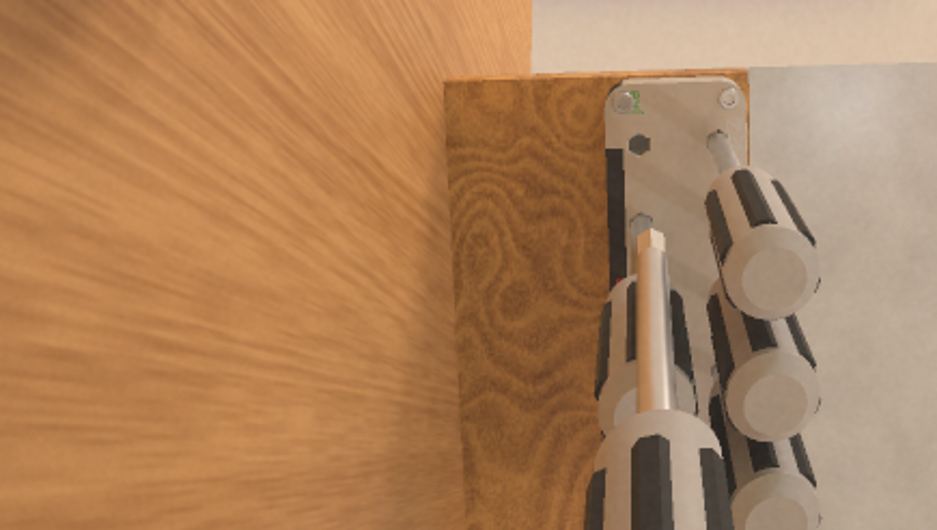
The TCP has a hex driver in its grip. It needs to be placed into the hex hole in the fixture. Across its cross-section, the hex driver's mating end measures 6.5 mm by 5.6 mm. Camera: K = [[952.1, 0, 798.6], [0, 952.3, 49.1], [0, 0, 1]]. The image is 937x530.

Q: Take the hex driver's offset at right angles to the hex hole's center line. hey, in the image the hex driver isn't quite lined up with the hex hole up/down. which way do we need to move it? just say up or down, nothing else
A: up

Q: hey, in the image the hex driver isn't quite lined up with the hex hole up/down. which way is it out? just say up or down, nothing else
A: down

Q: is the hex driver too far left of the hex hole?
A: no

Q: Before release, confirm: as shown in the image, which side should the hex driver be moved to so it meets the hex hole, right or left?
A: Left

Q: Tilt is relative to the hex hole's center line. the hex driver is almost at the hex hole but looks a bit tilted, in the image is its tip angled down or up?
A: its tip is angled up.
